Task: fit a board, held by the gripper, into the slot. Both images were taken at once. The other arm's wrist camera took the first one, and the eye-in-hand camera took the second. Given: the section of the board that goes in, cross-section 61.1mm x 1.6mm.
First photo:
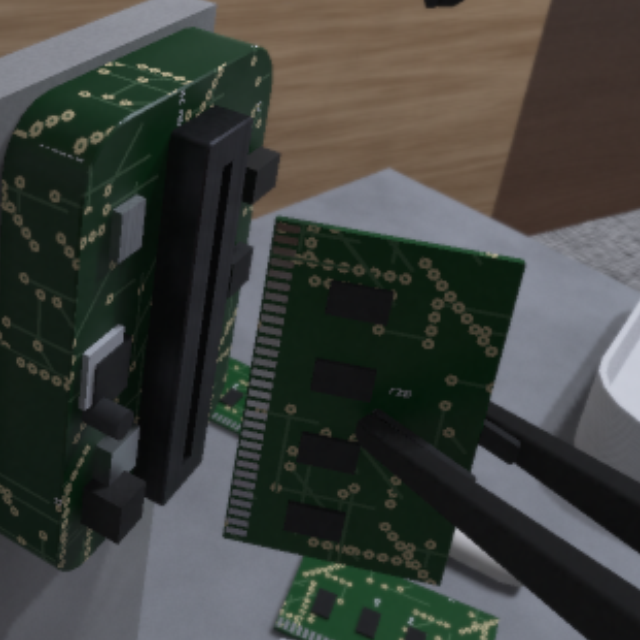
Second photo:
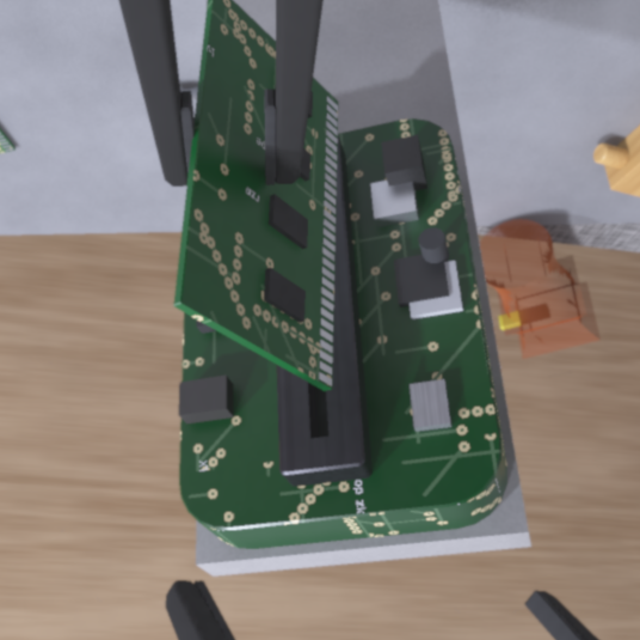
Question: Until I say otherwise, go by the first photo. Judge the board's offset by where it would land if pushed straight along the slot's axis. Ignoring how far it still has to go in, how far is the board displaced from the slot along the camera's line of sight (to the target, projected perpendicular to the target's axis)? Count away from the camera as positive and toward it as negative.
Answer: -4.2 mm
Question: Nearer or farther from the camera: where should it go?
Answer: farther
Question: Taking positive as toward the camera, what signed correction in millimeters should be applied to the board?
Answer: -4.2 mm
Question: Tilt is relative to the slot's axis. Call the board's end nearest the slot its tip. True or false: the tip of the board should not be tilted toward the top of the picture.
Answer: False
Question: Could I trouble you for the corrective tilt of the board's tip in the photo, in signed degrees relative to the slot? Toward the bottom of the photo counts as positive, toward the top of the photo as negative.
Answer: -13°
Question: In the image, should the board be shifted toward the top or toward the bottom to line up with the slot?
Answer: Toward the top
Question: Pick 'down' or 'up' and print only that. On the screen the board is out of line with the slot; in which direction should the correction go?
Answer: up
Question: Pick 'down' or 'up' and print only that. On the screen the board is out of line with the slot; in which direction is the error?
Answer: down
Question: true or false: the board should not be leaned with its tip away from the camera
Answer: false
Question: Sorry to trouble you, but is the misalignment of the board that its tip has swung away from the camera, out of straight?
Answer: No
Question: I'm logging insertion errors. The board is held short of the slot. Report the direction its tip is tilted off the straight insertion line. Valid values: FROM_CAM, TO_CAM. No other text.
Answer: TO_CAM
